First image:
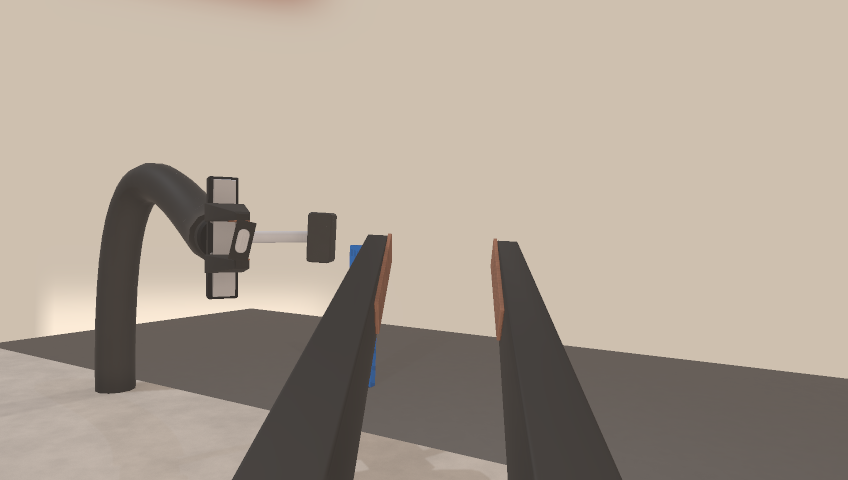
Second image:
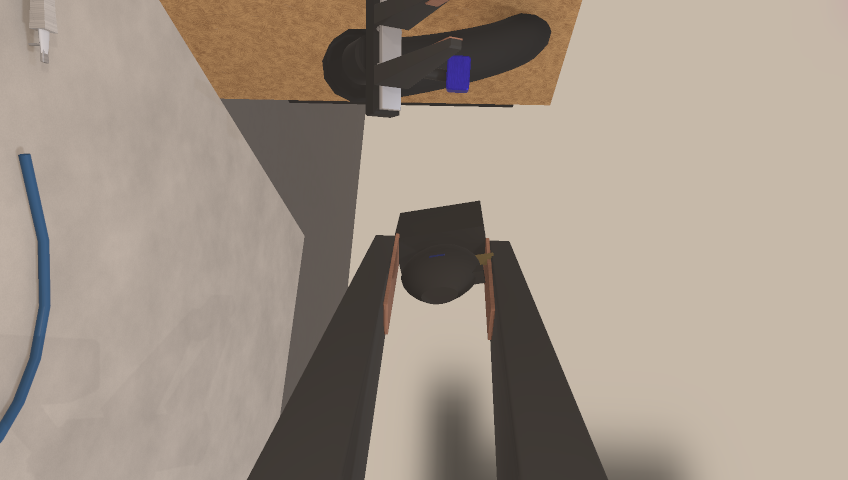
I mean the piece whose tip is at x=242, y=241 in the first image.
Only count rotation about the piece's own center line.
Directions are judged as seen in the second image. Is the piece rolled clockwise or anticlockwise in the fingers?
anticlockwise
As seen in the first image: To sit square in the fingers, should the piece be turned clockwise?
no
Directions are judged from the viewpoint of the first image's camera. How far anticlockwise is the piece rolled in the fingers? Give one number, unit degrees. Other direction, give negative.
-12
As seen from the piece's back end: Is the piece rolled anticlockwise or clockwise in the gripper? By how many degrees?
12° anticlockwise
